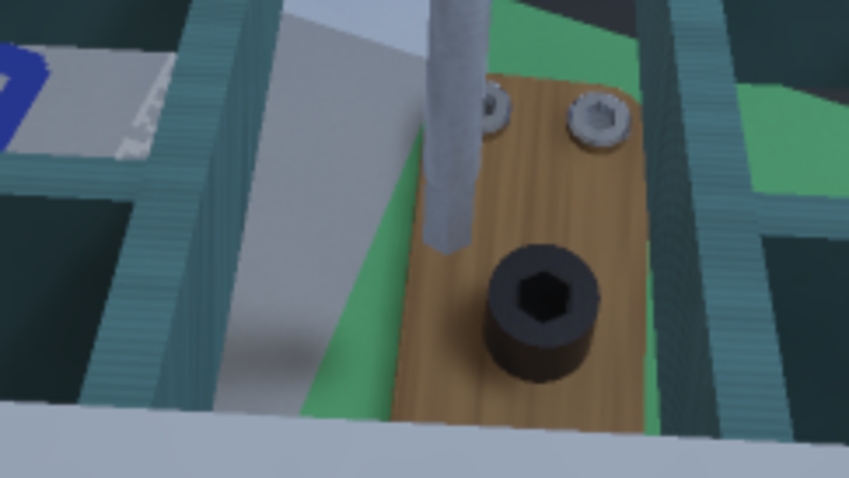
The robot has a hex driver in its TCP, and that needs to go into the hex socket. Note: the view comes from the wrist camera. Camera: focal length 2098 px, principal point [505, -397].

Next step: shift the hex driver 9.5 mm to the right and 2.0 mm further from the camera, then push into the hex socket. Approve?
Not yet. Tilt the hex driver's rear end 2° nearer to the camera, pivoting on its tip. Roll it 2° clockwise, as seen from its rear end. Then make that move, and push it straight in.
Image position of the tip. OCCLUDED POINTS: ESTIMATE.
[447, 233]
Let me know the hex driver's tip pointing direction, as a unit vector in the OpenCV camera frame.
[-0.05, 0.76, 0.64]
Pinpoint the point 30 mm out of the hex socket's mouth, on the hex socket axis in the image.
[576, 112]
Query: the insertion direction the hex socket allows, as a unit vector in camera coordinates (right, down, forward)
[-0.08, 0.73, 0.68]
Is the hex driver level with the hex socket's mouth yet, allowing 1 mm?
no
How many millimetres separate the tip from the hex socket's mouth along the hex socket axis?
11.5 mm
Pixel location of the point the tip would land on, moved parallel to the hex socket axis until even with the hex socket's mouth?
[440, 298]
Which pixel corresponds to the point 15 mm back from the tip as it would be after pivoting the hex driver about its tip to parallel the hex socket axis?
[457, 139]
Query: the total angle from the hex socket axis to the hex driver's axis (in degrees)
3
